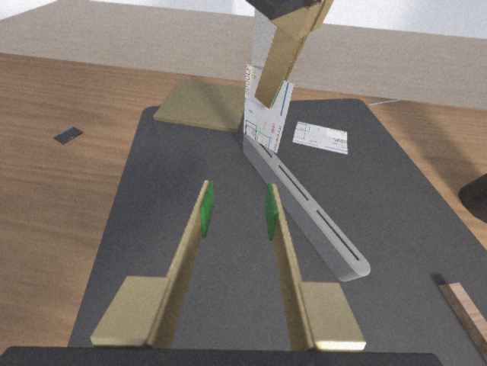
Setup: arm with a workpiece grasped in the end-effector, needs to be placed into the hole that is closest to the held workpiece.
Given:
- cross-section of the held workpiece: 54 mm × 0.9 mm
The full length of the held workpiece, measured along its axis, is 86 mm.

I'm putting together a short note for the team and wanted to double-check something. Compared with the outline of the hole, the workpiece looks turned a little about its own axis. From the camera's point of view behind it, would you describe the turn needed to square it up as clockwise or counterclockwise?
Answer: Clockwise
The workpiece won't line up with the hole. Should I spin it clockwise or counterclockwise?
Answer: Spin it 21° clockwise.
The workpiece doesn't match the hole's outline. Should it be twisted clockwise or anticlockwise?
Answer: clockwise
